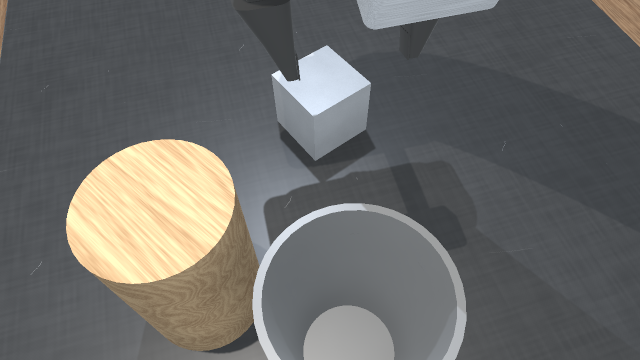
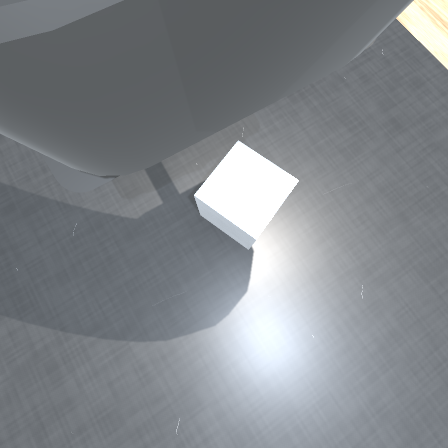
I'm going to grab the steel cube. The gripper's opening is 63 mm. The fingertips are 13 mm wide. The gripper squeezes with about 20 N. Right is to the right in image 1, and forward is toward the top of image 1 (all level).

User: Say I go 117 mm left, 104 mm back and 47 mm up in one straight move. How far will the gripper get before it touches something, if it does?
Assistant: All the way
